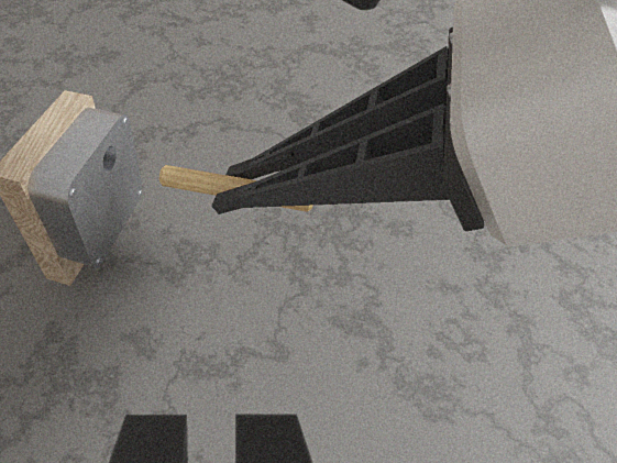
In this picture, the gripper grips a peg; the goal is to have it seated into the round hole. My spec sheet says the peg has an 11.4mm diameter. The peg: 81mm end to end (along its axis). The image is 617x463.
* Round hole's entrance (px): (109, 159)
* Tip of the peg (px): (161, 174)
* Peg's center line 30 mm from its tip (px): (216, 184)
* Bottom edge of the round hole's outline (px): (107, 172)
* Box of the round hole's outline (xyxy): [102, 145, 116, 172]
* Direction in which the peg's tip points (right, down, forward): [-0.98, -0.19, 0.11]
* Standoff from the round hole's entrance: 29 mm
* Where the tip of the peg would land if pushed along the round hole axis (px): (112, 163)
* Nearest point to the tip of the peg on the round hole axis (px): (159, 170)
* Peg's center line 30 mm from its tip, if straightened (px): (214, 187)
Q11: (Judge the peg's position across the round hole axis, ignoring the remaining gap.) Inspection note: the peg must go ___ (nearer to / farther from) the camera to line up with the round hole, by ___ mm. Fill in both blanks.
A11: Nearer to, 4 mm
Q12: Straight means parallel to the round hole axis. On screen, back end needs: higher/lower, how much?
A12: Lower, 3°
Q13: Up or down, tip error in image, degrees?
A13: Down 3°
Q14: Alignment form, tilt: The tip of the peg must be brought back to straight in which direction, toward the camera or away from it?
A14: The tip must be brought back 6° away from the camera.
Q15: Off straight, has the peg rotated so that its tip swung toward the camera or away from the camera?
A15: Toward the camera
